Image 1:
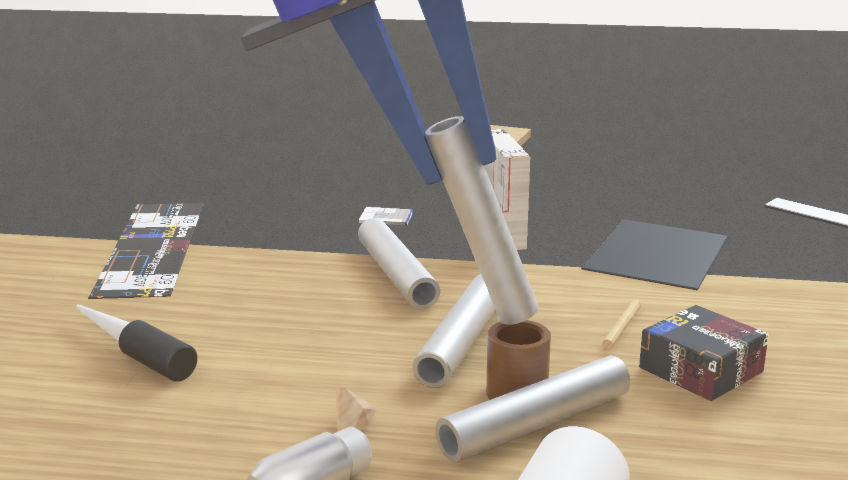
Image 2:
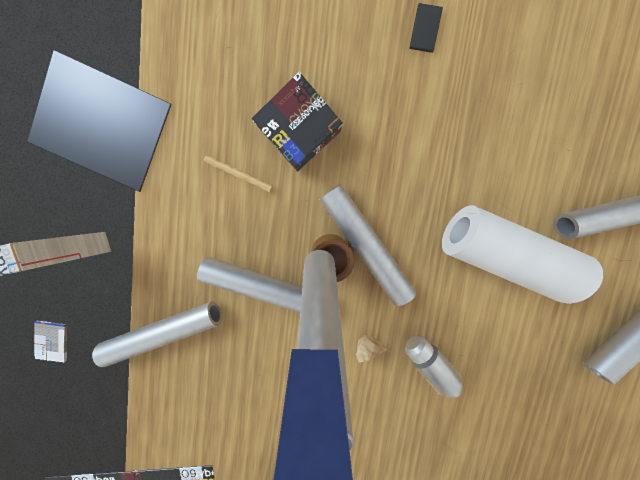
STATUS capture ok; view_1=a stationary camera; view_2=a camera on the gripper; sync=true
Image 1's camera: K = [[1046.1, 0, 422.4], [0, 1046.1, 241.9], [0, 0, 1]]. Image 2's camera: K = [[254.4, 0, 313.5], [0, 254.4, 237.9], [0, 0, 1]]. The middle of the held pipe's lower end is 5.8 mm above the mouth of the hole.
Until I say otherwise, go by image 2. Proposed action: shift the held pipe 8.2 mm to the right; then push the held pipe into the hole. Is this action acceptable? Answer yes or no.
No. Swing the held pipe's rear end 21° toward the top of the picture, pivoting on its tip. Then make that move, and slide it straight in.
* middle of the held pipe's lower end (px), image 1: (519, 313)
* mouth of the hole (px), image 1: (519, 333)
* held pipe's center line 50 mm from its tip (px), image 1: (480, 217)
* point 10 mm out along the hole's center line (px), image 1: (520, 312)
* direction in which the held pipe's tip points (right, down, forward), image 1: [0.37, 0.86, 0.35]
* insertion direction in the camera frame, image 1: [0.00, 0.93, 0.38]
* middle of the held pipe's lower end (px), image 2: (319, 262)
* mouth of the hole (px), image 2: (332, 261)
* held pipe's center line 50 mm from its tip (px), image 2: (320, 326)
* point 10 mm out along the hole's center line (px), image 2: (333, 264)
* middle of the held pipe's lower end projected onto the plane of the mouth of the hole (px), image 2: (319, 260)
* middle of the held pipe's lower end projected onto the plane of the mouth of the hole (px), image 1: (518, 324)
